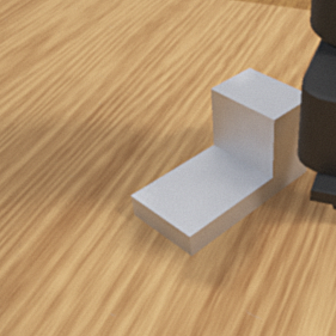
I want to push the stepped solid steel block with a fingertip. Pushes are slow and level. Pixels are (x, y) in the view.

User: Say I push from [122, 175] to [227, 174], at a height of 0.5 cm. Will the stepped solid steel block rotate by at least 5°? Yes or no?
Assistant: Yes
